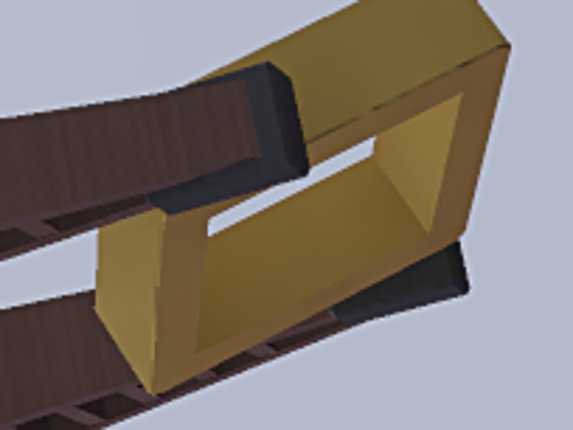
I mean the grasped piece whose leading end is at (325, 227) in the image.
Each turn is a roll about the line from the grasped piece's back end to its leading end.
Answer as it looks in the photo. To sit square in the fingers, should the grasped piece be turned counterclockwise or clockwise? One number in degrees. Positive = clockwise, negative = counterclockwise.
-27.3
